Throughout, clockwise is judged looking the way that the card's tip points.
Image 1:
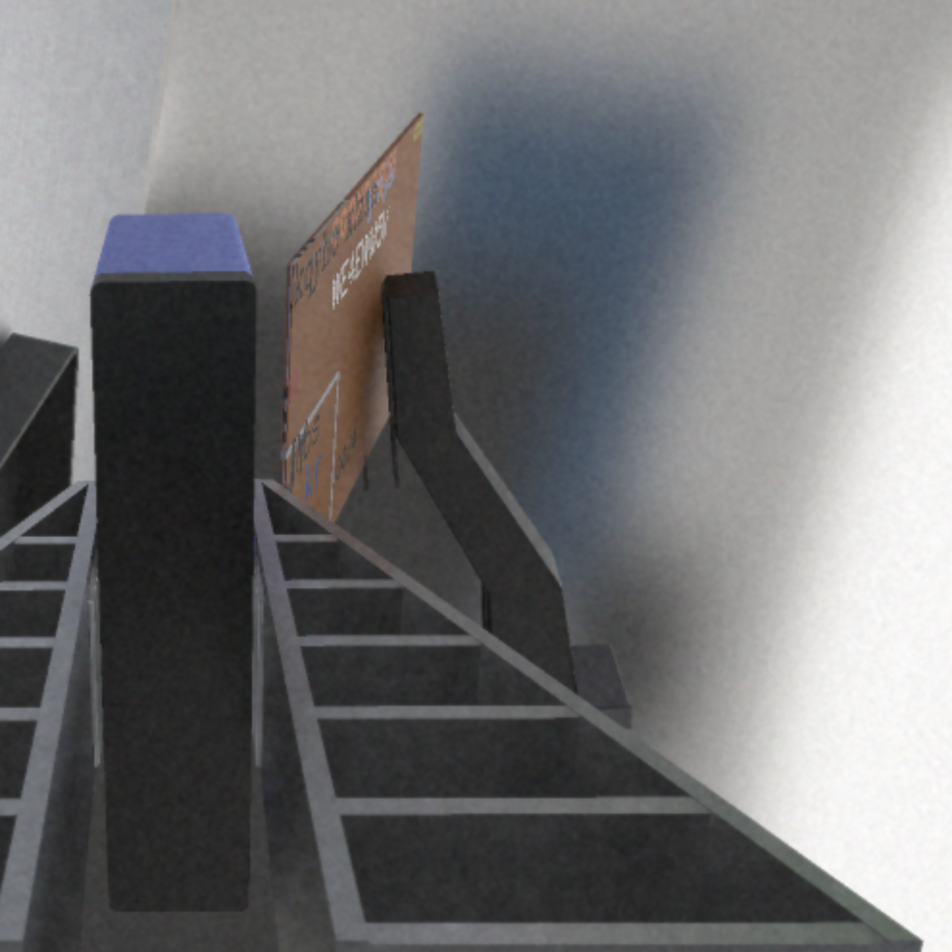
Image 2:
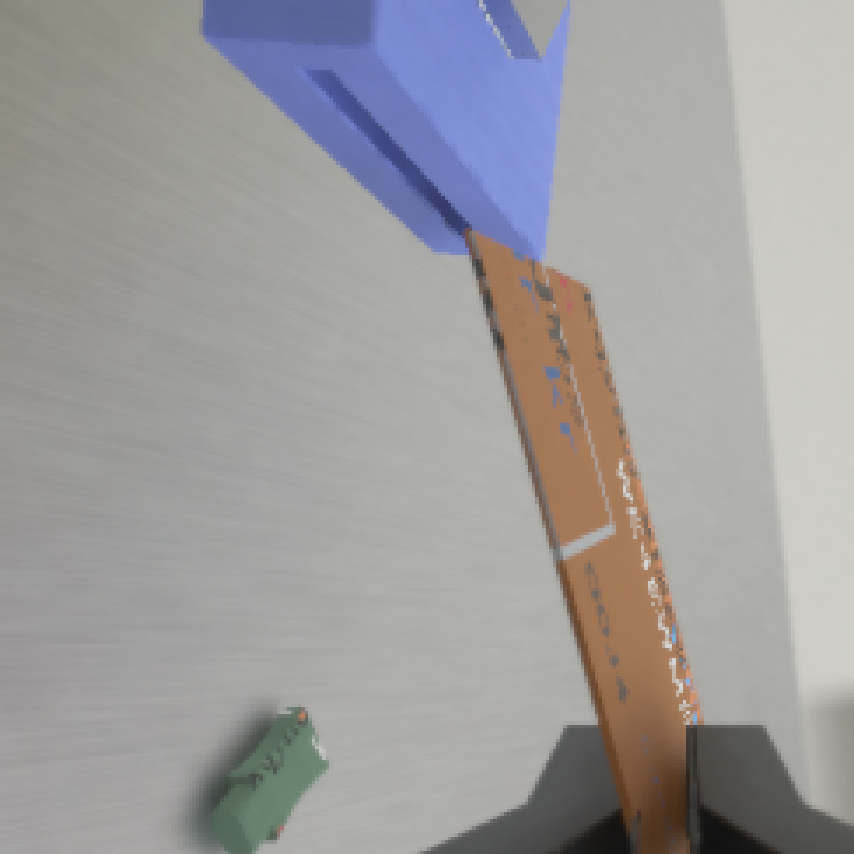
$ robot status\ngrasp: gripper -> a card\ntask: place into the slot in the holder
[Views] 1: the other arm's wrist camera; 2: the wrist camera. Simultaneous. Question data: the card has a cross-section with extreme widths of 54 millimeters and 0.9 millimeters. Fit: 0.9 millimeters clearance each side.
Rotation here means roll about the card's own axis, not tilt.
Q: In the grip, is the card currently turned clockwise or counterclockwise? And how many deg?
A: counterclockwise, 8°
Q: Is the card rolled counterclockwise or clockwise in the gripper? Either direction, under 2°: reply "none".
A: counterclockwise
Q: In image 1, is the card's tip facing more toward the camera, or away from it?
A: toward
